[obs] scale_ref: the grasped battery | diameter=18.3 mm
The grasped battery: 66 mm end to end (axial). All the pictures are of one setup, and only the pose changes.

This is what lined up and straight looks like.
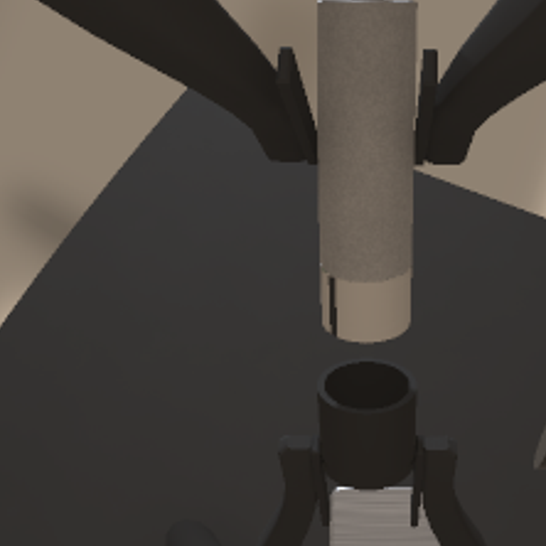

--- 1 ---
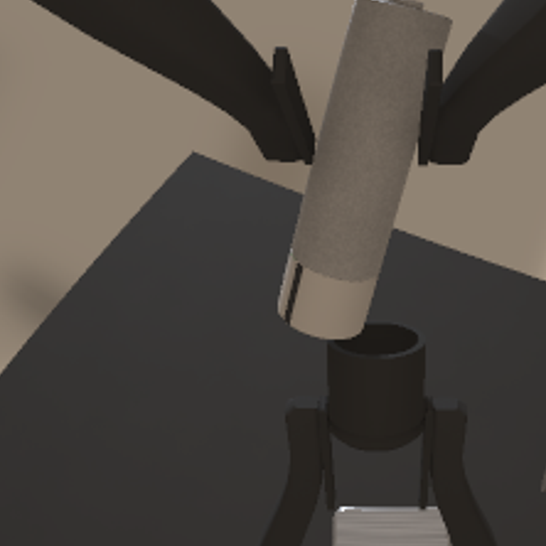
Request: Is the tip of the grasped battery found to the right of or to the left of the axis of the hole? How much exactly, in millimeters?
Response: 12 mm left

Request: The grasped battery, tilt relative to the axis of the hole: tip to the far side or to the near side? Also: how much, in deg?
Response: 8° to the far side

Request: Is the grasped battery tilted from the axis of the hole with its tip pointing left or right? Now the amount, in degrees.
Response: 14° left

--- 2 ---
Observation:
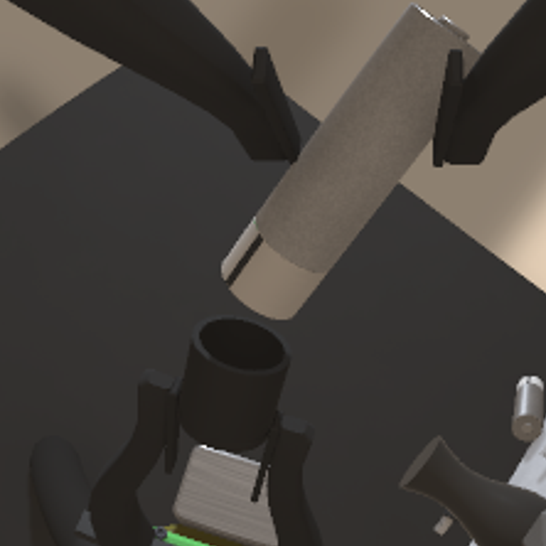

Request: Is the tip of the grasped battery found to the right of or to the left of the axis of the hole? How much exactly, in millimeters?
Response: 0 mm

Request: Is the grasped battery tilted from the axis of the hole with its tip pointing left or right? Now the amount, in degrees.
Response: 19° left

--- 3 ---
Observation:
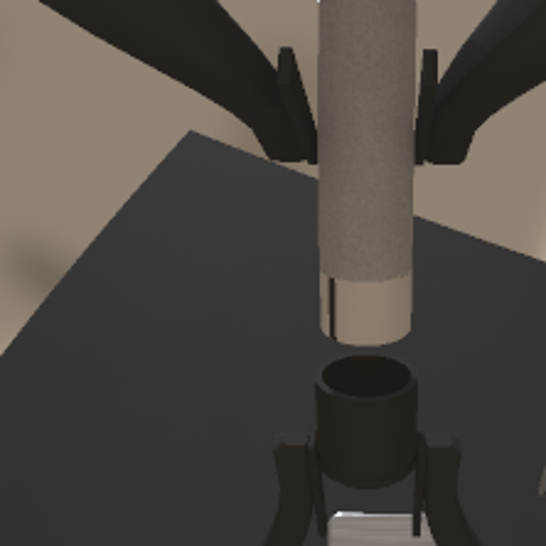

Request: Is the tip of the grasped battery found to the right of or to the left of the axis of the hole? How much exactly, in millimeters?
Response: 0 mm

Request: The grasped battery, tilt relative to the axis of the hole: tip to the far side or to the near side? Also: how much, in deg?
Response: 1° to the far side

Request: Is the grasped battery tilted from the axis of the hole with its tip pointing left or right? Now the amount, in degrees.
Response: 0°

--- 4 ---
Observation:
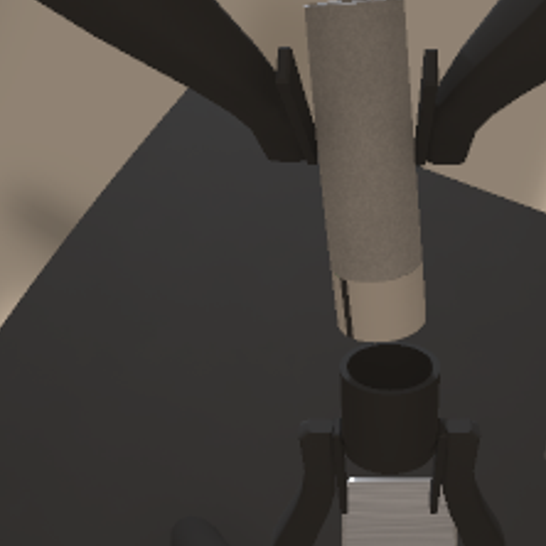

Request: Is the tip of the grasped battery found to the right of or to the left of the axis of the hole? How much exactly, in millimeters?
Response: 2 mm left

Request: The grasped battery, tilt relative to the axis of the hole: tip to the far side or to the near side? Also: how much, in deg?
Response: 0°

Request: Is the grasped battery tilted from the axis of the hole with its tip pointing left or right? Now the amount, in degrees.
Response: 5° right

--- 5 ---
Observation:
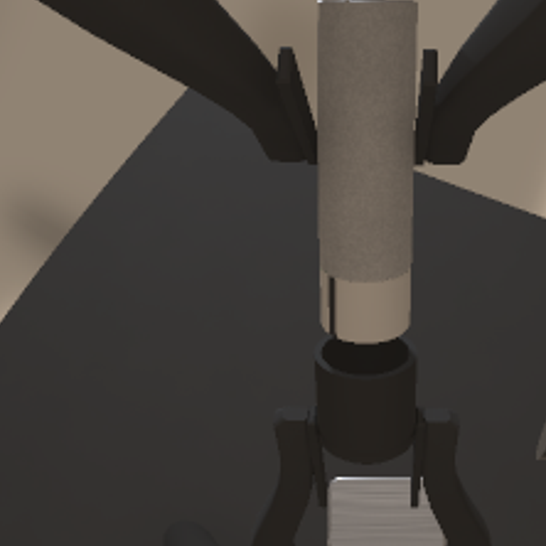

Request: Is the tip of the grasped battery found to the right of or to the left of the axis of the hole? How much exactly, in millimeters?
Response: 0 mm

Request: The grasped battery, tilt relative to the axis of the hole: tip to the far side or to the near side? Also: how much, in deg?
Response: 0°

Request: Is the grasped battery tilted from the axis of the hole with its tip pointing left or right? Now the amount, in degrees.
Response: 0°

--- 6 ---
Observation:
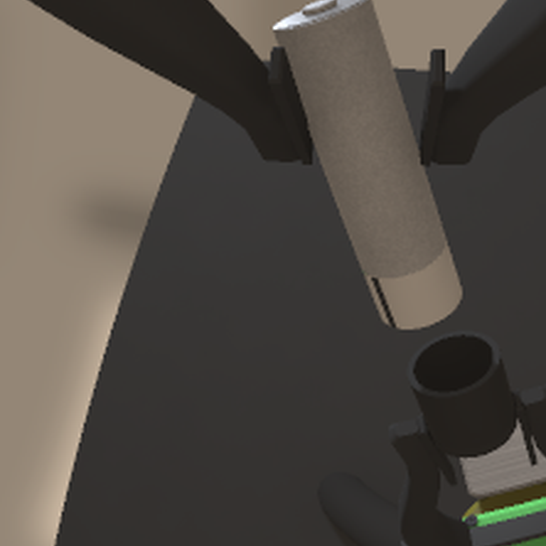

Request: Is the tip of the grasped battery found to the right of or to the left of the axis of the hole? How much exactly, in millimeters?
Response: 2 mm left

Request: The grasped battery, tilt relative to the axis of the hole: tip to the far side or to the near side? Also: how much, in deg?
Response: 0°

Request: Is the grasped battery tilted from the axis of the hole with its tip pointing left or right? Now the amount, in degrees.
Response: 0°

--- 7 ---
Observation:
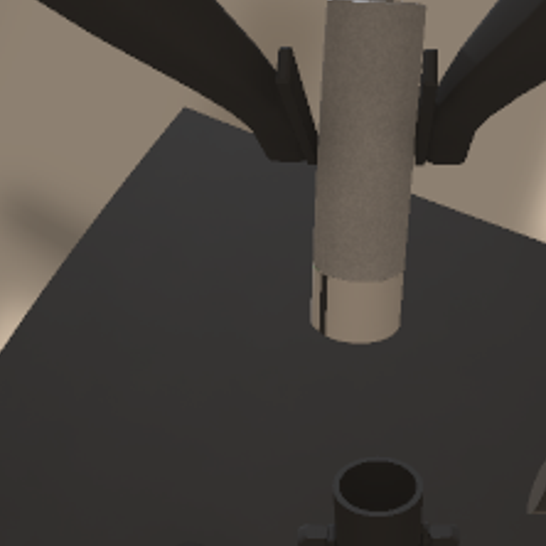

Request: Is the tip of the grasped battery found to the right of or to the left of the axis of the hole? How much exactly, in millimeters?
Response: 5 mm left

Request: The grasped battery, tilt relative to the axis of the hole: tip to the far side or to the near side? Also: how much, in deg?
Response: 1° to the near side

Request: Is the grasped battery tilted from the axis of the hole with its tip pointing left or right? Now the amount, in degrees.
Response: 4° left
